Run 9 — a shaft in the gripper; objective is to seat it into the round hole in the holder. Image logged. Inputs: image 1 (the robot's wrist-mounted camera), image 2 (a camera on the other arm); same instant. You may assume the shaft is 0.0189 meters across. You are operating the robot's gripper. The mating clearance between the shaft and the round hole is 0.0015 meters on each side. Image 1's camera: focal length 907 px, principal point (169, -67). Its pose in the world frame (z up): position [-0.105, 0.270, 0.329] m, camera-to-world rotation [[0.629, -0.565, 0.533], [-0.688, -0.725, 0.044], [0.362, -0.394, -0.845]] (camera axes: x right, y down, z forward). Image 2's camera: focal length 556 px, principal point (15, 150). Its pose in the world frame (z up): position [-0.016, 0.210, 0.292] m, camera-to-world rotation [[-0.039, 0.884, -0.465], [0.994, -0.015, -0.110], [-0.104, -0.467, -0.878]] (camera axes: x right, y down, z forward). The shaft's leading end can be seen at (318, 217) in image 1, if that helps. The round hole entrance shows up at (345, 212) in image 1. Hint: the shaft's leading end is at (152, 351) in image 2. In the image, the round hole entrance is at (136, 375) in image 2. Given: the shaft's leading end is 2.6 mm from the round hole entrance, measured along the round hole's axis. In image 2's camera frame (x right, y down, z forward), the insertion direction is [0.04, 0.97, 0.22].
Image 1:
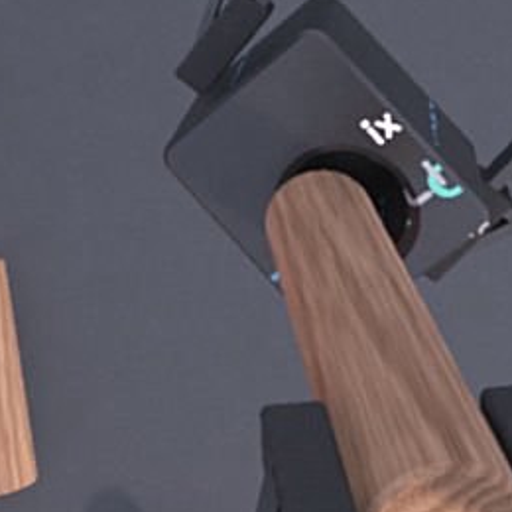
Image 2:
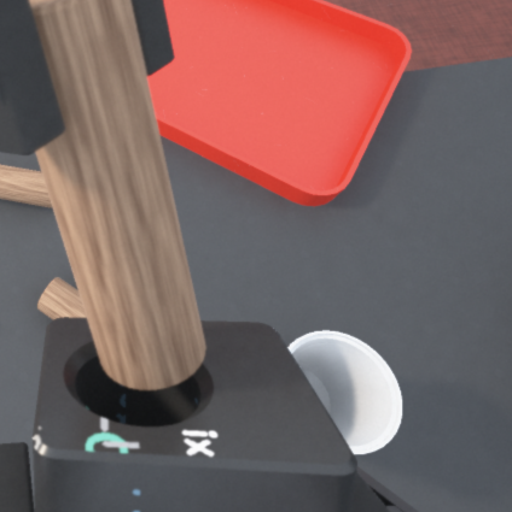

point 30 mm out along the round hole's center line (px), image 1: (334, 308)
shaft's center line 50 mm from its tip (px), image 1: (403, 431)
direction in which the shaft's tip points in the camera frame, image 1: [-0.05, -0.22, 0.97]
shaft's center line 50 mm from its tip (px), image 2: (84, 97)
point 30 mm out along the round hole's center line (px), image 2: (138, 215)
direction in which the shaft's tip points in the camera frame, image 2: [0.29, 0.89, 0.35]
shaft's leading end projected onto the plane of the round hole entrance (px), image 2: (151, 364)
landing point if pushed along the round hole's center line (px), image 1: (319, 210)
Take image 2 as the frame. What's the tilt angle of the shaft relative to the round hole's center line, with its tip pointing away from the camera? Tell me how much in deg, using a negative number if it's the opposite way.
12
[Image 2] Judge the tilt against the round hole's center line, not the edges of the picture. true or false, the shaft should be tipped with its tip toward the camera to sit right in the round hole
true
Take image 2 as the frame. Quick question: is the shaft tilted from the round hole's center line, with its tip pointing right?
yes
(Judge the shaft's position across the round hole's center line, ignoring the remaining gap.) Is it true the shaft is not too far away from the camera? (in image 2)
No
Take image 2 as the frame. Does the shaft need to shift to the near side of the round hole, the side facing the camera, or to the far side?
near
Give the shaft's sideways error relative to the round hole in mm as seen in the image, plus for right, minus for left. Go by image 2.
+3 mm
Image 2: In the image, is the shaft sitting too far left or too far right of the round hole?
Right
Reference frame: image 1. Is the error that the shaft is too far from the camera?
Yes
